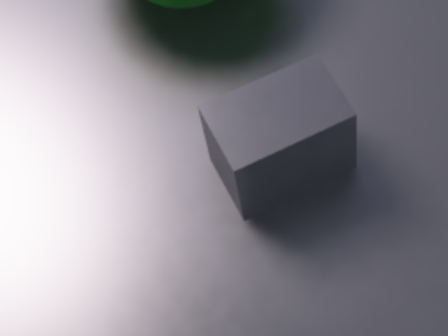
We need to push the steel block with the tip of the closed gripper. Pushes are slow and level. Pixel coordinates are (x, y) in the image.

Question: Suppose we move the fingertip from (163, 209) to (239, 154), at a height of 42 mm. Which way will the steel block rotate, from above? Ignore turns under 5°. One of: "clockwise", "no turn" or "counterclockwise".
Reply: no turn
